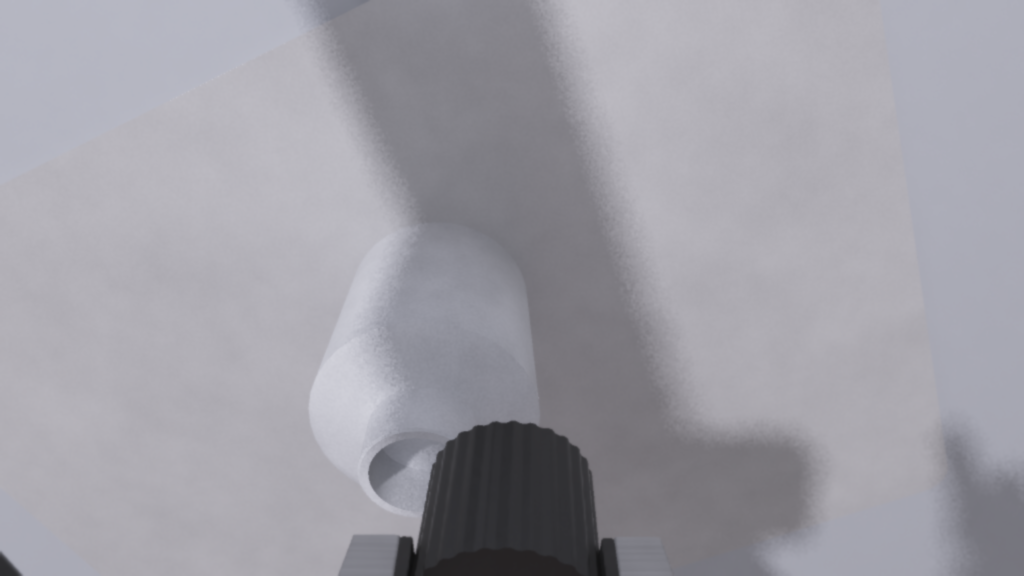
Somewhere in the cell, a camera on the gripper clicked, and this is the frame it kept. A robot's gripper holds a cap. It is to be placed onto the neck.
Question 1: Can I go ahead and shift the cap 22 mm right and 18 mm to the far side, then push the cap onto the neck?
Not yet. That move goes the wrong way. Tilt the cap's tail end 4° right, pivoting on its leading end. Move the cap 22 mm left and 18 mm to the far side. Then push it straight on.
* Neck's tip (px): (418, 476)
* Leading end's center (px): (511, 482)
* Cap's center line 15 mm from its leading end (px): (508, 540)
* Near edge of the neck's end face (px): (418, 431)
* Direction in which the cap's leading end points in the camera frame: [0.03, -0.50, 0.86]
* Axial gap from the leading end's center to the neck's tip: 19 mm
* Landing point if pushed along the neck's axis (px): (508, 422)
